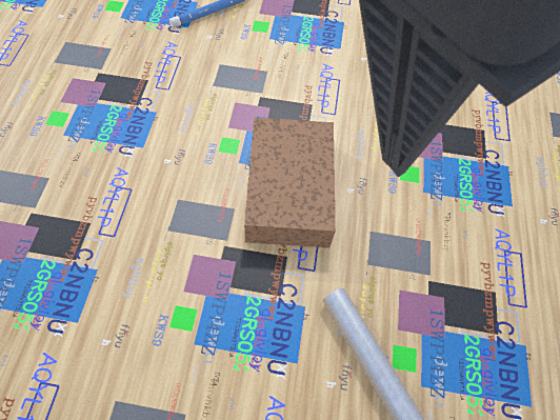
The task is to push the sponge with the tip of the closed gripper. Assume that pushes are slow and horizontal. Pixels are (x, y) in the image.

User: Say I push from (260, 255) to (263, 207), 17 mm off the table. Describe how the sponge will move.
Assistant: It slides, and turns clockwise by about 15° (seen from above).
